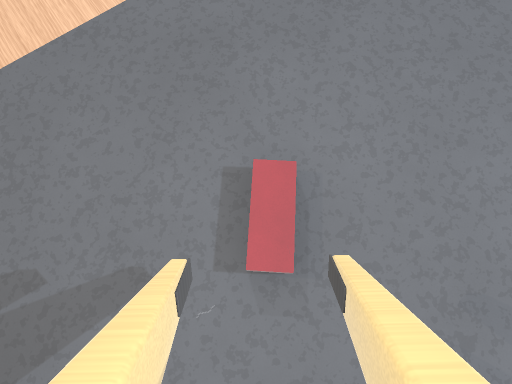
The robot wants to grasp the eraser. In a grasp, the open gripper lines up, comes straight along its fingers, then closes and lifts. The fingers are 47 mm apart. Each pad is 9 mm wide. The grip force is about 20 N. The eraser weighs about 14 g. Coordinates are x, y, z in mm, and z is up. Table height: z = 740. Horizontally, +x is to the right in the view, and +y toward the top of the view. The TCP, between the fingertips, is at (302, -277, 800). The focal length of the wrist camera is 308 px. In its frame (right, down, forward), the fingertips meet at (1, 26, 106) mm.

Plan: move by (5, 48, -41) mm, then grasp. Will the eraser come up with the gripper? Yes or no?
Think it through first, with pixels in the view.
Open fingertips: (224, 176) and (315, 173)
Their height above the table: 19 mm
Way in: clear.
Between the pads: nothing. They close 5 mm short of it.
Answer: No

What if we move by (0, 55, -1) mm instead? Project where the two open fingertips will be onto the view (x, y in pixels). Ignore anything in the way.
(200, 126) and (318, 123)

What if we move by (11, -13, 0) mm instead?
(222, 308) and (364, 305)

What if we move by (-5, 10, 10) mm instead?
(170, 236) and (316, 232)

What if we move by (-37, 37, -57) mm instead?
(150, 204) and (235, 202)

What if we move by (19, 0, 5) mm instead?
(246, 268) and (391, 264)

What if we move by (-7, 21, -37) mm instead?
(196, 226) and (295, 223)
